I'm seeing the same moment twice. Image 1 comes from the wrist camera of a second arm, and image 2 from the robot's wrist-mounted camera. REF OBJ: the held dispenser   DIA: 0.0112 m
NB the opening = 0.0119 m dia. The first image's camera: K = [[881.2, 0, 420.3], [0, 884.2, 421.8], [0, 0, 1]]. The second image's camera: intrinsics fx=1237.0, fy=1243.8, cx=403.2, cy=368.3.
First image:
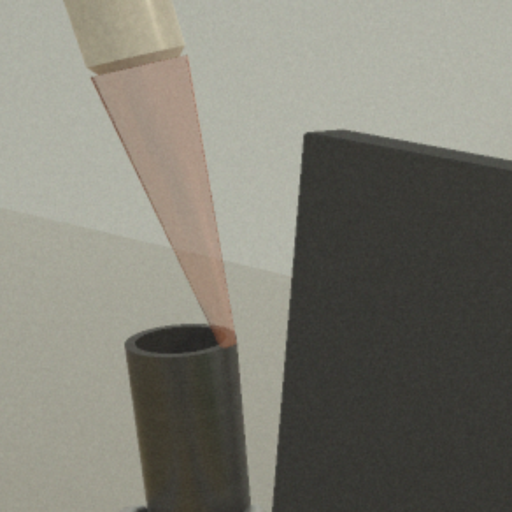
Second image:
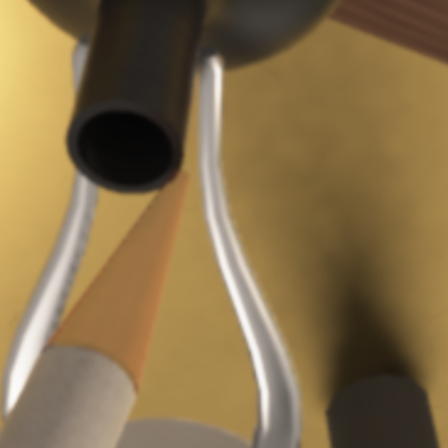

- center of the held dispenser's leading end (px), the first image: (228, 344)
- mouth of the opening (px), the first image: (181, 339)
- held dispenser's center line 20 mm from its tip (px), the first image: (179, 191)
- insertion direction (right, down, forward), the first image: [0.00, 0.92, 0.39]
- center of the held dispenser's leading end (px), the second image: (181, 176)
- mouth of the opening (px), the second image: (125, 149)
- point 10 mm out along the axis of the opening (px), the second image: (114, 201)
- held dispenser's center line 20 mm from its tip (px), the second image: (130, 285)
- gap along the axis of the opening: 0.4 mm
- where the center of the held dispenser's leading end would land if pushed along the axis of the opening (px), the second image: (181, 174)
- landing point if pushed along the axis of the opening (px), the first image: (228, 347)
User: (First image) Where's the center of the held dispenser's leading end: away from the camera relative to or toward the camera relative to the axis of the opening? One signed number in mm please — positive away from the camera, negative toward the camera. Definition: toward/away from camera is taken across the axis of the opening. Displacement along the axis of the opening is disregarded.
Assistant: -4.8
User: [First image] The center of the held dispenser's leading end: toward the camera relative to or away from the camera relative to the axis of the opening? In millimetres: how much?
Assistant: 4.8 mm toward
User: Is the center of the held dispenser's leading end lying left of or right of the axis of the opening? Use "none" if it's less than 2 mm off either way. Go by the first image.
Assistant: right
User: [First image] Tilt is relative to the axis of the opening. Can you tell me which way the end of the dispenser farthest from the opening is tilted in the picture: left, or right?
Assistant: Left
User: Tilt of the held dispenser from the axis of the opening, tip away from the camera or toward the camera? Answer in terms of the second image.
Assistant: toward
